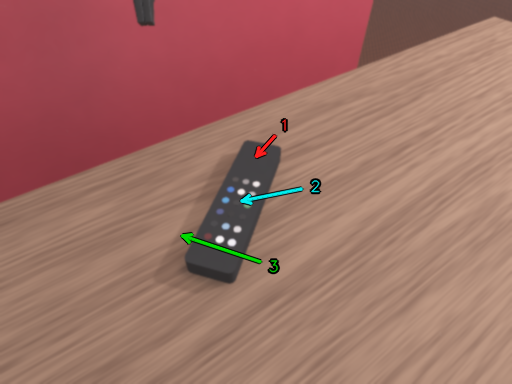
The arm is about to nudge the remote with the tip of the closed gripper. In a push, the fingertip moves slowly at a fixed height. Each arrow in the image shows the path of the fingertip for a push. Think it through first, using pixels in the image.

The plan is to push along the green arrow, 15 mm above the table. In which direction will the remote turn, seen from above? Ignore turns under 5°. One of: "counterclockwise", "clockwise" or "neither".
Center of mass: (240, 200)
Path: (259, 261) to (182, 235)
Looking along the push, its line passes 66 mm left of the center of mass.
Pushing on the left turns it clockwise.
Answer: clockwise
